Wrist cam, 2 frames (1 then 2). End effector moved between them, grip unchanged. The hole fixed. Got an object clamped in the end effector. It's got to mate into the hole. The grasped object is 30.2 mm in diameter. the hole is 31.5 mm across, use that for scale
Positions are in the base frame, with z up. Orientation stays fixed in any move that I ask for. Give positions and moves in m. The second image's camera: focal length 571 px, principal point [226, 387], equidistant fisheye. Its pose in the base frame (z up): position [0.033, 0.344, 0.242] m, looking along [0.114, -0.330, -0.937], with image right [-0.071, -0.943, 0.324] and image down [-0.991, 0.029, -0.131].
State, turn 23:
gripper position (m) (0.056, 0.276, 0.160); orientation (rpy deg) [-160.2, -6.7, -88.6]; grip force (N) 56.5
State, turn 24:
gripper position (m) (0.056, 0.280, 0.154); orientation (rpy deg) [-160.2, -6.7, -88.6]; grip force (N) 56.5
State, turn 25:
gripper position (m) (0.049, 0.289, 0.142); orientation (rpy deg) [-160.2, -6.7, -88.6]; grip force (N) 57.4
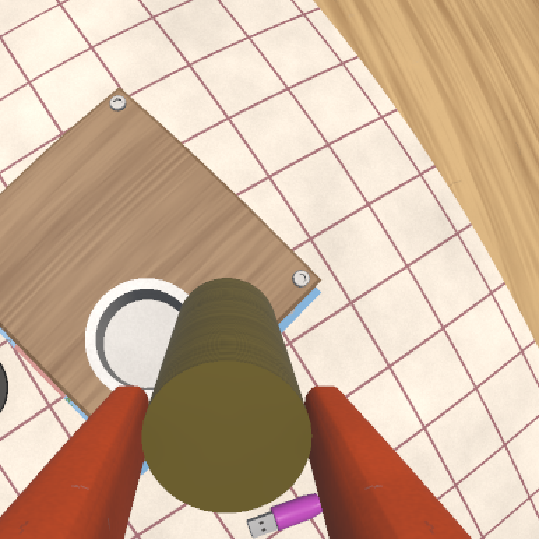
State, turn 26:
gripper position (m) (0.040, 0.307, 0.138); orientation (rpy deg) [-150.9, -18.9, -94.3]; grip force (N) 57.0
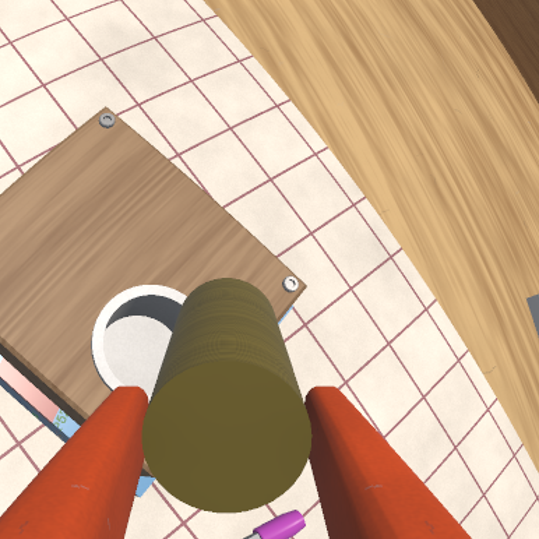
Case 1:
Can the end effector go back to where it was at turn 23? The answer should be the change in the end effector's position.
(0.016, -0.031, 0.022)
